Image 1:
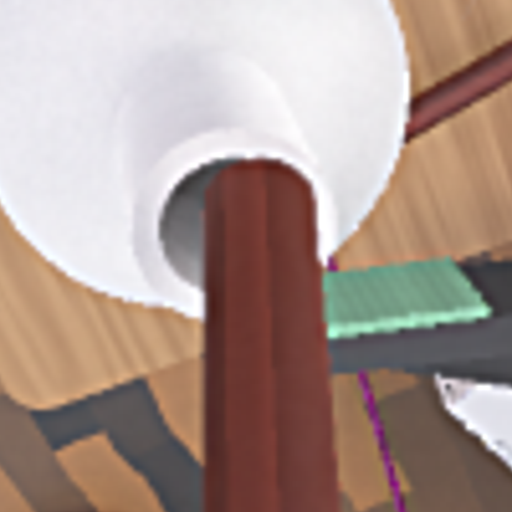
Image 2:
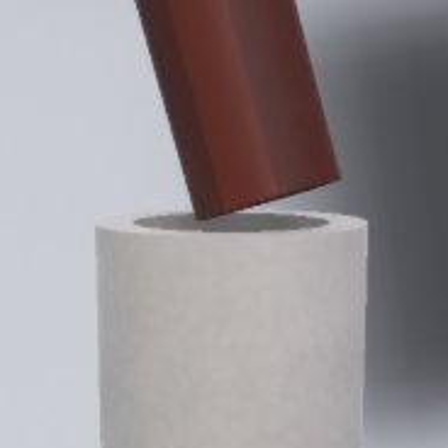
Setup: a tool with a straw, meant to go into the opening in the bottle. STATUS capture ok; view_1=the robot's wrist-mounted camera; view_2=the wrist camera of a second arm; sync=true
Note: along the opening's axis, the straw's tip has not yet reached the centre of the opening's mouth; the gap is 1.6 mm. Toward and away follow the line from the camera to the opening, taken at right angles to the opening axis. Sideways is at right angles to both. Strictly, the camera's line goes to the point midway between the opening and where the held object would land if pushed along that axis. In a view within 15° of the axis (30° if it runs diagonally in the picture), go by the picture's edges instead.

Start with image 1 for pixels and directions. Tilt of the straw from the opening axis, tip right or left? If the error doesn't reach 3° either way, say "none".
right
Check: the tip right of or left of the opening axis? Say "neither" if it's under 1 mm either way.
right
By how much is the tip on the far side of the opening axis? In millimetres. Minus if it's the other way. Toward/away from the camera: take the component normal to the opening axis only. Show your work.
Image 1: tip at (259, 204), opening at (232, 227)
Image 2: tip at (268, 200), opening at (231, 221)
Let g be the gap along the axis, d the offset away from image 1's camera, and s the offset to the right in image 1
s ≈ 3.0 mm
In image 1 it looks -1.2 mm out along the axis: 0.34 g + 0.94 d - 0.02 s = -1.2
In image 2 it looks 1.4 mm out along the axis: 1.0 g - 0.02 d - 0.09 s = 1.4
Solving: g = 1.6 mm, d = -1.8 mm
=> -1.8
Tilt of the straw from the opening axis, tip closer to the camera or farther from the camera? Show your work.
Tip at (259, 204)
30 mm back along its center line: (268, 425)
If it were straight, that would be at (308, 328)
The difference has a component of 85.4 px farther from the camera
At about 12.11 px/mm, that's 85.4 / 12.11 = 7.1 mm
Its rear end leans asin(7.1 / 30) = 14° that way, so its tip points closer to the camera
=> closer
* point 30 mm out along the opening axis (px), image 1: (275, 354)
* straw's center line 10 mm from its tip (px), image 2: (227, 48)
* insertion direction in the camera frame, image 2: [0.00, 0.94, 0.34]
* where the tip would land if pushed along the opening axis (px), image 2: (268, 225)
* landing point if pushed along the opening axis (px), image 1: (257, 198)
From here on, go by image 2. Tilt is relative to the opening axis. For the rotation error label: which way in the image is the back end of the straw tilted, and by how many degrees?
Left, 16°
